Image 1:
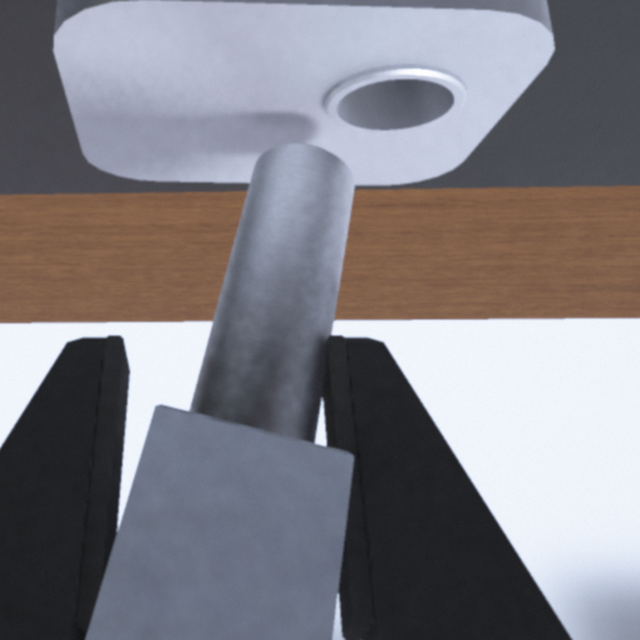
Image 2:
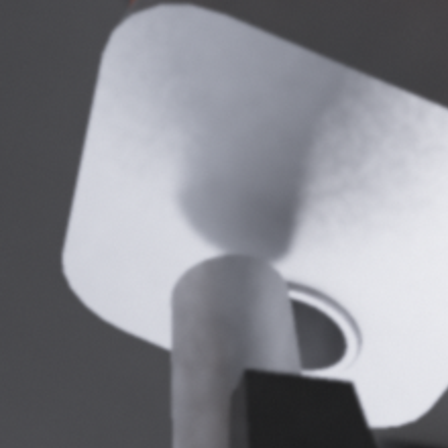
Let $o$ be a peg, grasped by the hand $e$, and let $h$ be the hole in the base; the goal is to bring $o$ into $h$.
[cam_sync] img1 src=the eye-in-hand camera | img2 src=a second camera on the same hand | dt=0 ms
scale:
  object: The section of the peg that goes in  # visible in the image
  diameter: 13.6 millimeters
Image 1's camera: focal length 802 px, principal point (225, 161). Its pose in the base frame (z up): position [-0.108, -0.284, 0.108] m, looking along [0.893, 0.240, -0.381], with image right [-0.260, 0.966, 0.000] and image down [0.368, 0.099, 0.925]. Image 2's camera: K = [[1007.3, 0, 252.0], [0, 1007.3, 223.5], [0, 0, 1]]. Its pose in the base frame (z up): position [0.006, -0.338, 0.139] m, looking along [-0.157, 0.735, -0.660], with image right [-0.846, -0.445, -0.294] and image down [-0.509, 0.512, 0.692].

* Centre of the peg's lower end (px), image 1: (305, 169)
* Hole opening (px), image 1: (394, 106)
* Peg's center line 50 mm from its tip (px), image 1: (224, 557)
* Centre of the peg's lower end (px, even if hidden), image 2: (229, 289)
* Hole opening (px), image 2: (291, 334)
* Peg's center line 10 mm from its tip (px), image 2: (234, 351)
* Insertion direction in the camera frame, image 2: [0.29, -0.69, 0.66]
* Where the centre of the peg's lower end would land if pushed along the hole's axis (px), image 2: (242, 258)
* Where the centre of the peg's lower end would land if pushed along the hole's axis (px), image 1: (304, 135)

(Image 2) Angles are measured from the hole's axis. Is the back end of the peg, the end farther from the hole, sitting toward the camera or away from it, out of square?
Toward the camera

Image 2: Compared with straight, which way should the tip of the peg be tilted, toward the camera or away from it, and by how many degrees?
Toward the camera, 13°

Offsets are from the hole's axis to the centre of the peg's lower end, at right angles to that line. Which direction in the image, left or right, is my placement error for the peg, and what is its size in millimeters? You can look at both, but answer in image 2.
Left, 8.9 mm

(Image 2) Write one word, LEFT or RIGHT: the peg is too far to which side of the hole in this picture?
LEFT

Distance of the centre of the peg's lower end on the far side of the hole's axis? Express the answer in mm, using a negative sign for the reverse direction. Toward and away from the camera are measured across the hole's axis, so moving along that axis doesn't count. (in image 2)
-10.7

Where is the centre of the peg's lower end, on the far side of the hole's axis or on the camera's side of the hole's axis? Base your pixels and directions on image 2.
Camera's side

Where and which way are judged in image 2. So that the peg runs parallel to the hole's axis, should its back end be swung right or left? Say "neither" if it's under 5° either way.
Left

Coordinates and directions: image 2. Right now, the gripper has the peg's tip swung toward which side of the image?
Left

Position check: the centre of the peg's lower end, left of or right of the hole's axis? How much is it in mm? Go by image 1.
Left, 12.0 mm

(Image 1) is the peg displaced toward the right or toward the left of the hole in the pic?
toward the left
